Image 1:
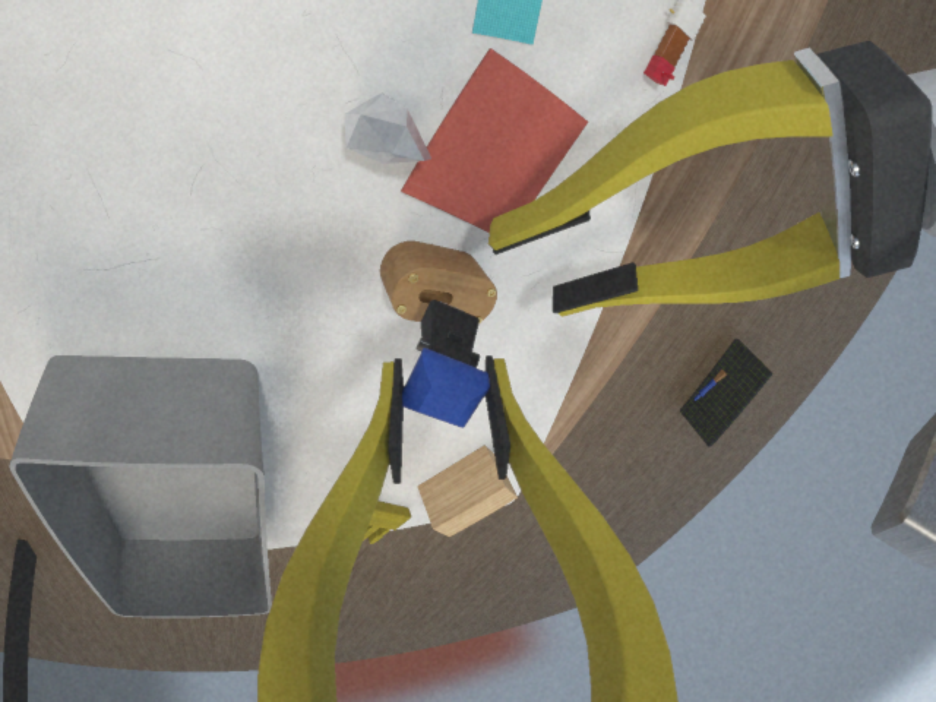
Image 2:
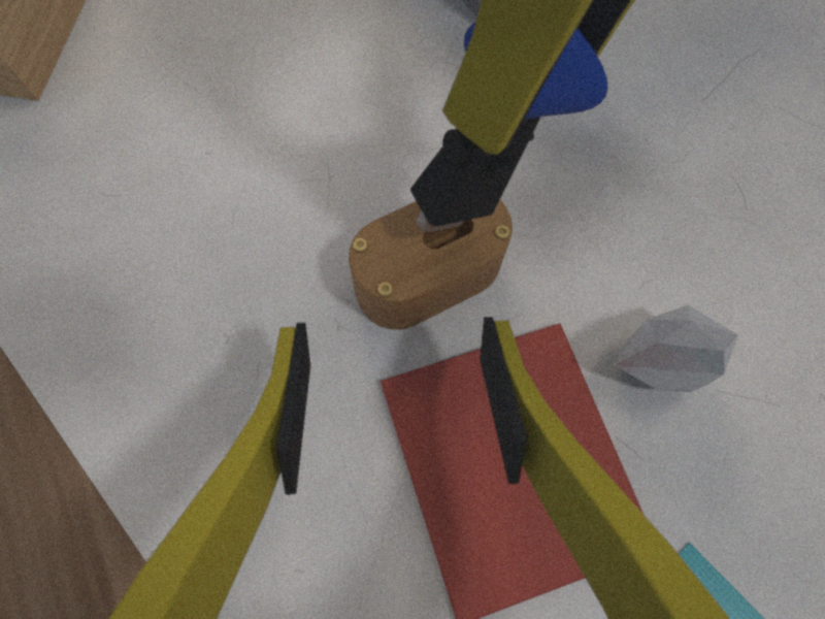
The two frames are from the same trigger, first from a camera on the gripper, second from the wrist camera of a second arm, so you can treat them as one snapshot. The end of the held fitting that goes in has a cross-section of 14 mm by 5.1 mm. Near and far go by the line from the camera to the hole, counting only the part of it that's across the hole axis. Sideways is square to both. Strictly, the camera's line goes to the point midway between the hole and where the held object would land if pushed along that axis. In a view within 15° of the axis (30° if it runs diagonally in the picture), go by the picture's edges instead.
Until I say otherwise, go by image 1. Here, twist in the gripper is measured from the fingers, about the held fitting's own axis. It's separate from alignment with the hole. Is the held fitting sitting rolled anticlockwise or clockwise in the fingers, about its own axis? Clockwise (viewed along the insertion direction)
clockwise
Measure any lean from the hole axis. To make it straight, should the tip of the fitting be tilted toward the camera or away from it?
The tip should be tilted 16.2° toward the camera.
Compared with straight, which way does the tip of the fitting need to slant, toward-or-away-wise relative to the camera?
Toward the camera
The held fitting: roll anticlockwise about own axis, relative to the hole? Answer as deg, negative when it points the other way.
-2.5
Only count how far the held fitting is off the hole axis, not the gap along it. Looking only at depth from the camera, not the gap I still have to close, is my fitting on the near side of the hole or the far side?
It's on the far side.
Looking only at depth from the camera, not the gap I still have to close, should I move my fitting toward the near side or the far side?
Toward the near side.
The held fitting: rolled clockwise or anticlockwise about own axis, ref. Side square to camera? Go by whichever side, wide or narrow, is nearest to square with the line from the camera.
clockwise
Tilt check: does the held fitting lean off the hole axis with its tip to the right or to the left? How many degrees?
15.7 degrees right
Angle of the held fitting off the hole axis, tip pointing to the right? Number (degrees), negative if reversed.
15.7
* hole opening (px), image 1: (436, 297)
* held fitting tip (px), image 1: (450, 311)
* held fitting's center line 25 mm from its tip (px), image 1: (448, 345)
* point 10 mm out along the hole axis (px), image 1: (443, 311)
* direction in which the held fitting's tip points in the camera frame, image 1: [0.02, -0.55, 0.83]
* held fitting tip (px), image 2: (439, 221)
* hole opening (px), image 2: (448, 232)
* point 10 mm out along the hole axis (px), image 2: (451, 213)
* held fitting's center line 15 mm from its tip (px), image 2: (463, 183)
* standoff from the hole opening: 9 mm
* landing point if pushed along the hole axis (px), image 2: (437, 237)
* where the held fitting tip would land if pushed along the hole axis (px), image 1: (443, 298)
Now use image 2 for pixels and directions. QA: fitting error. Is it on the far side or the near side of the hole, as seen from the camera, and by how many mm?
Near side, 2 mm
